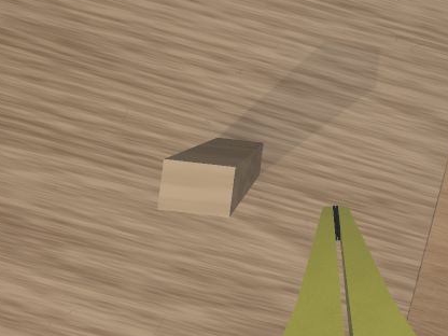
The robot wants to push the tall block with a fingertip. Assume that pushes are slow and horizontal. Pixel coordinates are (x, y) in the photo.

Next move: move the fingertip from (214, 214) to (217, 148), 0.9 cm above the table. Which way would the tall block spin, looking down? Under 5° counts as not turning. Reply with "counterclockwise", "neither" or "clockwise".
clockwise
